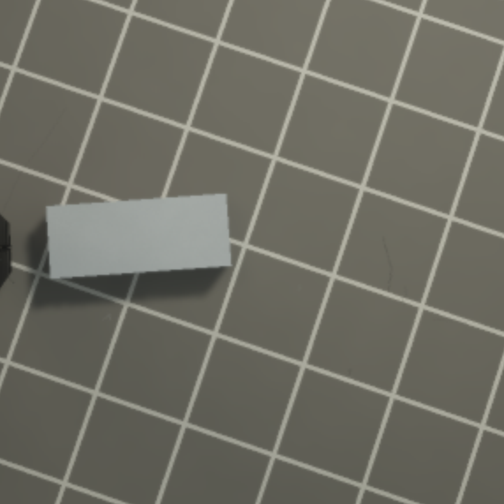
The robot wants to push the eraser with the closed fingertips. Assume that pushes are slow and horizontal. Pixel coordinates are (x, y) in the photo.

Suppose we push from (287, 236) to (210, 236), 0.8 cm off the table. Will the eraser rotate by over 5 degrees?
No

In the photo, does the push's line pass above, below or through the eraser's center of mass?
Through it

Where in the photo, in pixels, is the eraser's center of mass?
(140, 235)

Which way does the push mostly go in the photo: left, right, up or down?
left
